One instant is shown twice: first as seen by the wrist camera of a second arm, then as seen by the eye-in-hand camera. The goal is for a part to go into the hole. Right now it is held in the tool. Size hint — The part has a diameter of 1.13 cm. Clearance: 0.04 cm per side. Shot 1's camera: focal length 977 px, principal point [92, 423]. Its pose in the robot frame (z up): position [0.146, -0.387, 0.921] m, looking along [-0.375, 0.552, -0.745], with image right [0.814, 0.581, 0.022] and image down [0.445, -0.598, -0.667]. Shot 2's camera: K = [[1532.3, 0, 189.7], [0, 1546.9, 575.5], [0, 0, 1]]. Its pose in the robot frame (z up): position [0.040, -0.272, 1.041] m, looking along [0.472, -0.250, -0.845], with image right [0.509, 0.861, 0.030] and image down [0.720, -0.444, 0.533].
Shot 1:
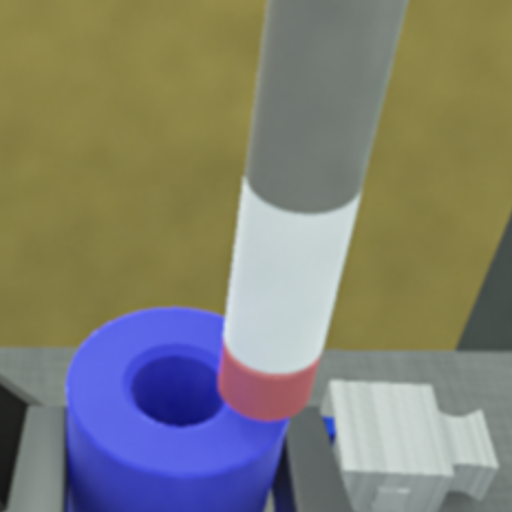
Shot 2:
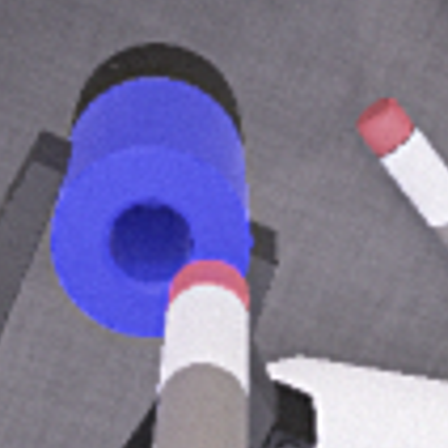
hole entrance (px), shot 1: [179, 384]
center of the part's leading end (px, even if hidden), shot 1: [263, 389]
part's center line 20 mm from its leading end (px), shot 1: [285, 269]
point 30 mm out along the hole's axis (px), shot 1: [201, 189]
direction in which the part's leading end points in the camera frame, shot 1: [0.02, 0.61, 0.79]
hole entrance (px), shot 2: [150, 246]
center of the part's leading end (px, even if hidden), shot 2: [208, 293]
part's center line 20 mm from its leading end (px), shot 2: [205, 358]
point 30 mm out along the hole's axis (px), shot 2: [145, 339]
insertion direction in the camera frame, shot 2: [0.00, -0.56, 0.83]
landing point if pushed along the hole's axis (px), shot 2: [208, 288]
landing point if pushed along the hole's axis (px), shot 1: [261, 399]

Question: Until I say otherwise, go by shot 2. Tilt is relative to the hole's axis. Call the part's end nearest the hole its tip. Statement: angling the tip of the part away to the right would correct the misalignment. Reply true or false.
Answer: false

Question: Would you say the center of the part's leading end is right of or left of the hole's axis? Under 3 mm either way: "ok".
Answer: right

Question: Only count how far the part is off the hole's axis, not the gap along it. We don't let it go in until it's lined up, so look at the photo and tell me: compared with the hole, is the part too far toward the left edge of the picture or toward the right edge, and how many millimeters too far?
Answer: Toward the right edge, 8.4 mm

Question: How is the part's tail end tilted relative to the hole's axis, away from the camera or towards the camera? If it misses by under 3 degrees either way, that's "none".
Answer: none

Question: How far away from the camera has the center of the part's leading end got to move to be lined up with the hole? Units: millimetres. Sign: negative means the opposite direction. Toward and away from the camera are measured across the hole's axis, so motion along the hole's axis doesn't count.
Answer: -6.2
